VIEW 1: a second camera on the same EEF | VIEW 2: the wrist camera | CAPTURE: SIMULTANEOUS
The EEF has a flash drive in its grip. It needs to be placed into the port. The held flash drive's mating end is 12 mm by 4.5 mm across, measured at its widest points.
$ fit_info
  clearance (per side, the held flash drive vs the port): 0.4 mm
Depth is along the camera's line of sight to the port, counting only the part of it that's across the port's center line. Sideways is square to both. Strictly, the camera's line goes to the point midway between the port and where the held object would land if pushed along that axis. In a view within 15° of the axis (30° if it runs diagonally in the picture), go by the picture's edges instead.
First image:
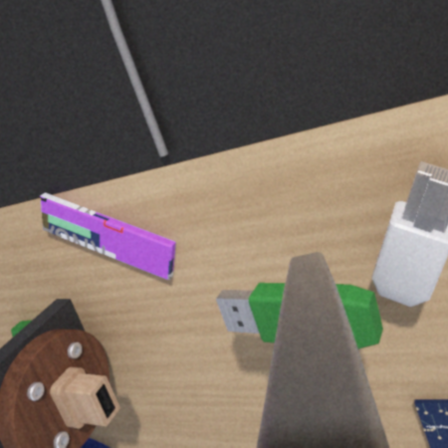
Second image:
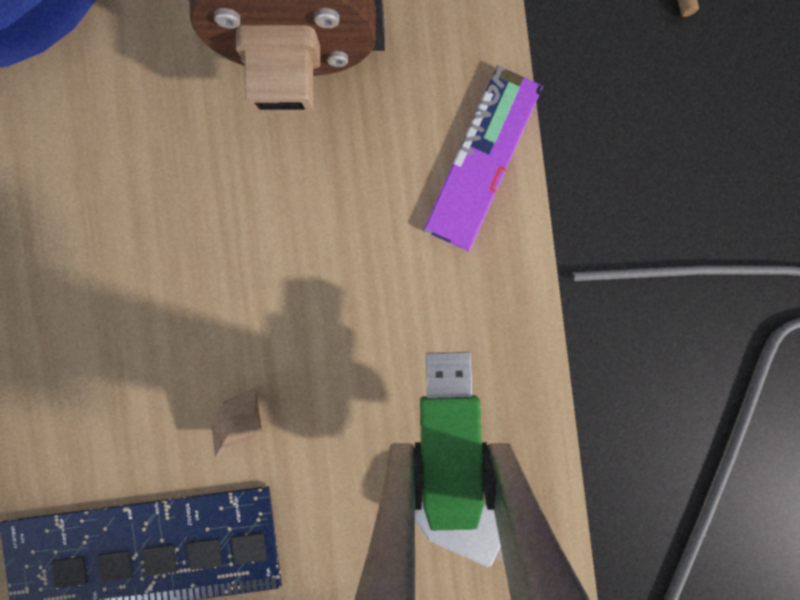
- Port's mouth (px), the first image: [105, 401]
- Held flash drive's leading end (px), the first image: [224, 310]
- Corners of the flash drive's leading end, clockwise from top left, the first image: [222, 288], [234, 321], [227, 331], [214, 298]
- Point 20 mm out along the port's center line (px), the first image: [148, 406]
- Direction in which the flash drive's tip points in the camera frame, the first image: [-0.89, 0.10, 0.45]
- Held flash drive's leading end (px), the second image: [447, 352]
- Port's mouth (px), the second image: [280, 106]
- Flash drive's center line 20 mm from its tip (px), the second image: [450, 427]
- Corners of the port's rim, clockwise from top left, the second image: [253, 102], [302, 102], [305, 109], [259, 109]
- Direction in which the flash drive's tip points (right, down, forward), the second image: [-0.03, -1.00, 0.04]
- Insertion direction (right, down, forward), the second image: [-0.01, -1.00, -0.01]
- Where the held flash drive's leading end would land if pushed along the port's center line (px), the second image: [445, 104]
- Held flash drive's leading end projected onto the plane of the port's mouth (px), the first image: [59, 306]
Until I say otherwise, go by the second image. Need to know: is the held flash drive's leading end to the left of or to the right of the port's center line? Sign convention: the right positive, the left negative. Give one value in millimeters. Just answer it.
44
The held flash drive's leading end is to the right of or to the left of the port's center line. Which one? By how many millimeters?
Right, 44 mm
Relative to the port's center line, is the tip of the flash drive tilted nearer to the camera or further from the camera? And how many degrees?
Further, 3°
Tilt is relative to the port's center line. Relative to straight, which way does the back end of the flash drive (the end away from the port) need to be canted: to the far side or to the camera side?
Far side
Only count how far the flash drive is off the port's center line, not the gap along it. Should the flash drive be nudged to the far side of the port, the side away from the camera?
Yes
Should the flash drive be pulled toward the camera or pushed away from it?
pushed
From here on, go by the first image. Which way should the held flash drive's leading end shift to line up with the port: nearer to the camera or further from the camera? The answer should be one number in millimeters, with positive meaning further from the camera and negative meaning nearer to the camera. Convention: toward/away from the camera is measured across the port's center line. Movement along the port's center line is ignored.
32
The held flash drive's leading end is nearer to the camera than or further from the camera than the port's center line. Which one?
Nearer
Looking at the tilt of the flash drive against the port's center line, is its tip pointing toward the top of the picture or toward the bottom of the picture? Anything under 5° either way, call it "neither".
neither
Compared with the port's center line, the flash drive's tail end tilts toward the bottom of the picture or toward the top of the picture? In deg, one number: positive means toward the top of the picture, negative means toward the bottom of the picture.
-1
